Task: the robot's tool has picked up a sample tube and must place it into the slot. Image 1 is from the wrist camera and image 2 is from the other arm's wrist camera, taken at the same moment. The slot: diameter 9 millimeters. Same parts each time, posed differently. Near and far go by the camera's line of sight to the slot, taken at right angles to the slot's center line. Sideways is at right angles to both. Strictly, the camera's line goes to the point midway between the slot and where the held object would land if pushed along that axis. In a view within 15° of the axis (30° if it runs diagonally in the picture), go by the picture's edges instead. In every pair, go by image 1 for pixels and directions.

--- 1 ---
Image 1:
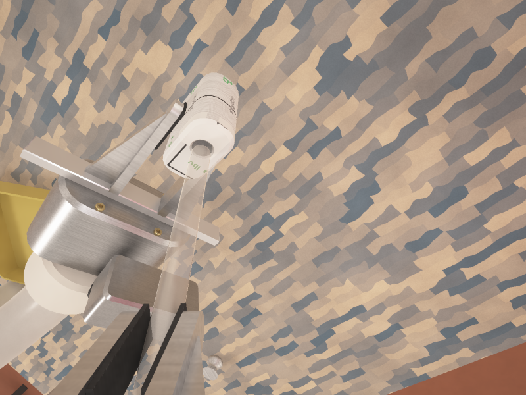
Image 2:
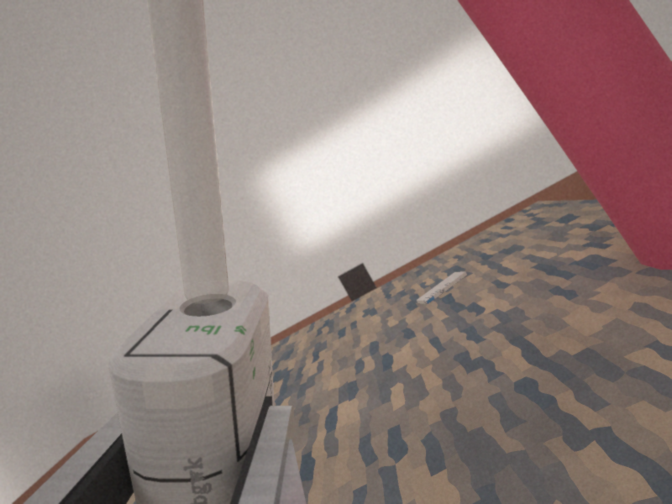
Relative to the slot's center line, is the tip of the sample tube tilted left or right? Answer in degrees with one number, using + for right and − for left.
0.0
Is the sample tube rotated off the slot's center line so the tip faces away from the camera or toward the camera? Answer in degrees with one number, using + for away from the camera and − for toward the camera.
0.0
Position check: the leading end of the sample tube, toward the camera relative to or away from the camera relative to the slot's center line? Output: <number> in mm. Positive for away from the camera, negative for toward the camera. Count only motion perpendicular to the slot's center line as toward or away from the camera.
0.0

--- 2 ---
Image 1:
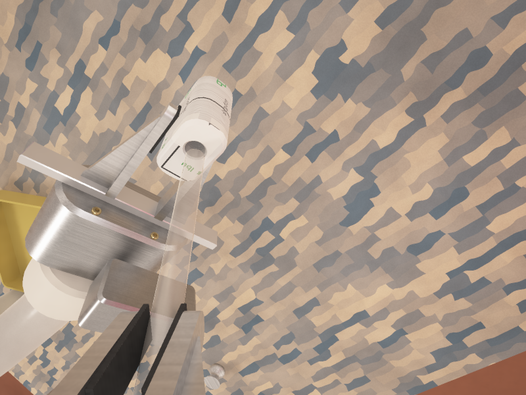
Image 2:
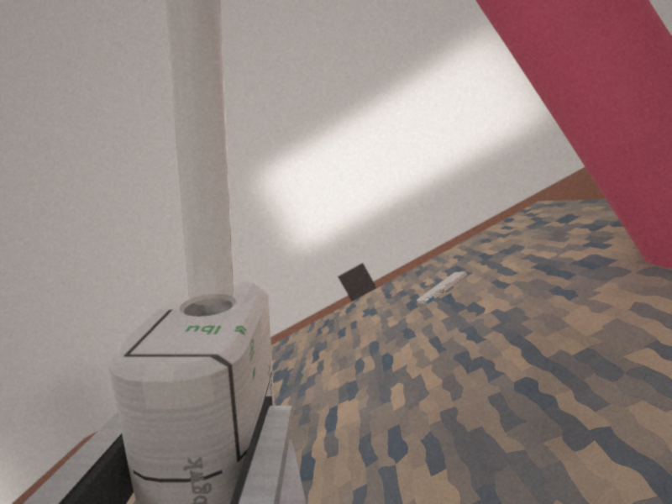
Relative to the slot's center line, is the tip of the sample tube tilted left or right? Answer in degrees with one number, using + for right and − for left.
-2.1
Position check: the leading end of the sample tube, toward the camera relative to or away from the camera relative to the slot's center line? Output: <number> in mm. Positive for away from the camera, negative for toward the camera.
1.2

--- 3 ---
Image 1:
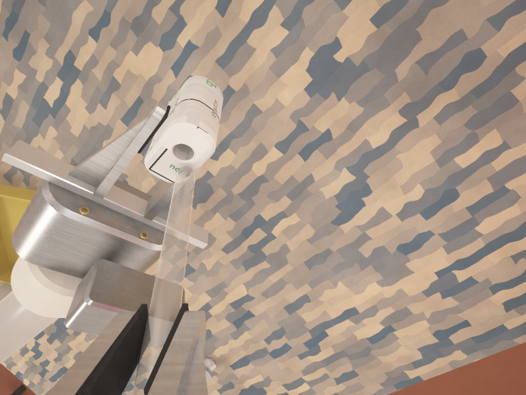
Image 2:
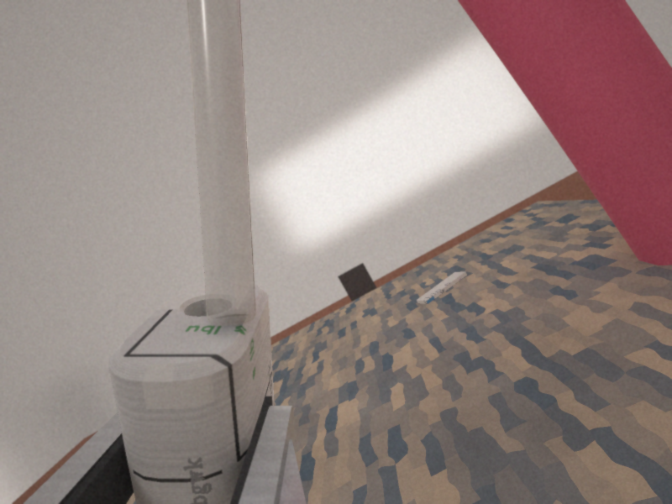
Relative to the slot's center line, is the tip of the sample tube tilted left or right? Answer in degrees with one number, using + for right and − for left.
-2.5
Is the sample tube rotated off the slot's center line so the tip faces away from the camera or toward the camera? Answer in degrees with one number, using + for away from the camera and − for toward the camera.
10.8
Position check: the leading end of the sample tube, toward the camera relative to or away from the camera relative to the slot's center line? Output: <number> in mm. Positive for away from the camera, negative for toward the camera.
10.1

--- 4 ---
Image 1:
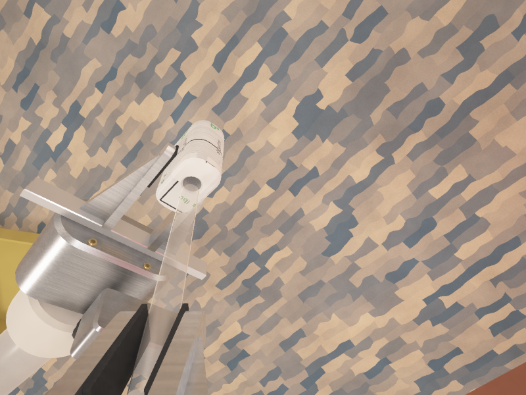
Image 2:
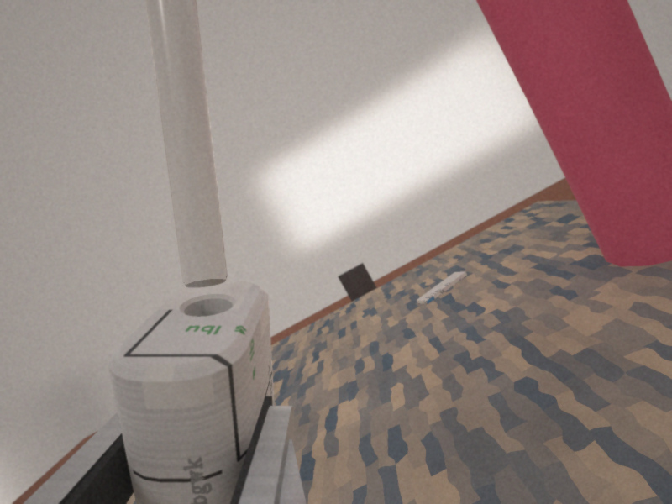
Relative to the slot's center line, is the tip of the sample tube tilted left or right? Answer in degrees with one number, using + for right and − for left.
-0.1
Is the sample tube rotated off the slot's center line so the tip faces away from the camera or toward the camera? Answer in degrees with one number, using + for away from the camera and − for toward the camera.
9.2
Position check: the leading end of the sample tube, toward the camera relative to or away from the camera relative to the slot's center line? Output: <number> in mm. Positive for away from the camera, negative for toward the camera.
0.1

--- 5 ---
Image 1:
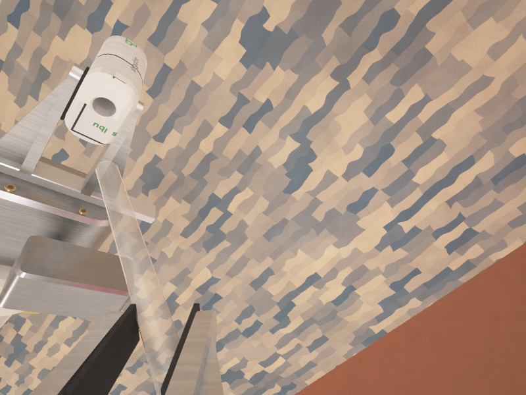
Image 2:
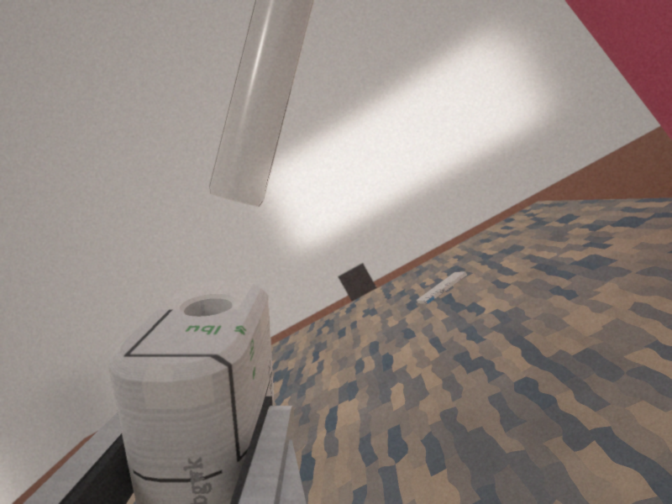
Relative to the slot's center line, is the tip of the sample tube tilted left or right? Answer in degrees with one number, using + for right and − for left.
-16.7
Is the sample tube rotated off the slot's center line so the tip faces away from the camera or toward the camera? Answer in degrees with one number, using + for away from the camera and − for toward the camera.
12.3
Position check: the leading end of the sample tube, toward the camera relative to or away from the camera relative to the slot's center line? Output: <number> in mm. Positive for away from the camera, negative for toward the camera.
12.1
